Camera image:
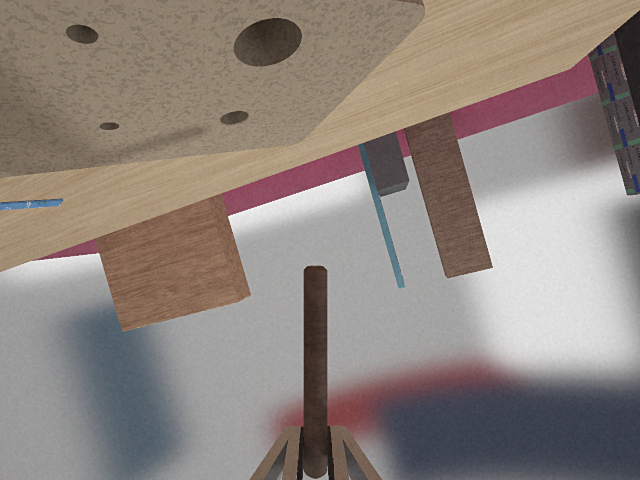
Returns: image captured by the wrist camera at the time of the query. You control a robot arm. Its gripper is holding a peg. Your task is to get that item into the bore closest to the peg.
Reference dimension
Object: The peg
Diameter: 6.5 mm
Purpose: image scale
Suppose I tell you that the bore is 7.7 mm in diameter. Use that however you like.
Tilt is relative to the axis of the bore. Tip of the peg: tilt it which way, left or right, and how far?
16° to the left
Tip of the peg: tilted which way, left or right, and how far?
16° to the right
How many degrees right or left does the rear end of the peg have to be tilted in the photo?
16° right.
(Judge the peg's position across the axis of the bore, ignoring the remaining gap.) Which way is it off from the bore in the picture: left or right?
Right
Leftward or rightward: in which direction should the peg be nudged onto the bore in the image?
Leftward
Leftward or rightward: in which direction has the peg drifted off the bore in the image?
Rightward
